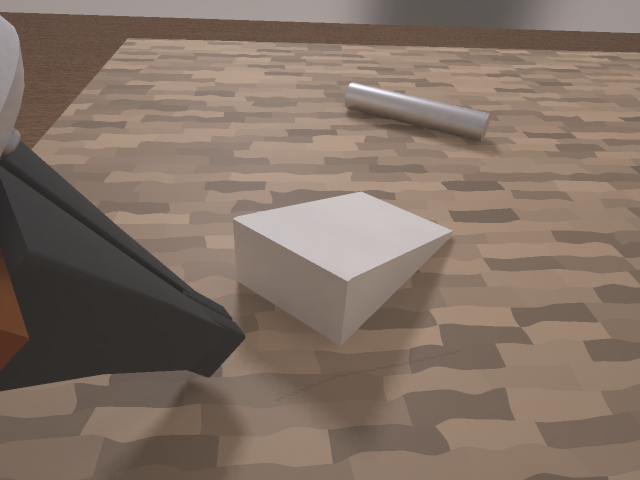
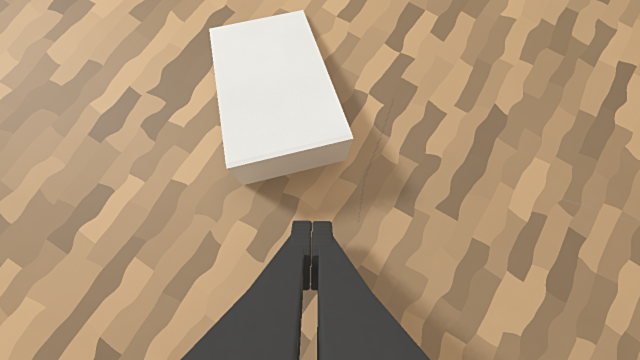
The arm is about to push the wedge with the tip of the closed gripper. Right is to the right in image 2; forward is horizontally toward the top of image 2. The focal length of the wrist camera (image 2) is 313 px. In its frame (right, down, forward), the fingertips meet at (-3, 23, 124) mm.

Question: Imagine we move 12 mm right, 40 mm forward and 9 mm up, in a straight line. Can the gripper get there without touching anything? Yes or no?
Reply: No

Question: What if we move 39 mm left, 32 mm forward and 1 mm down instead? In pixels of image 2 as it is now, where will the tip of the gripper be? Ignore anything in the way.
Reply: (218, 159)

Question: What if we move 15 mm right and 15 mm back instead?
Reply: (351, 277)

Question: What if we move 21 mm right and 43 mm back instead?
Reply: (367, 357)

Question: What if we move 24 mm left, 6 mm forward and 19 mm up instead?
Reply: (242, 217)
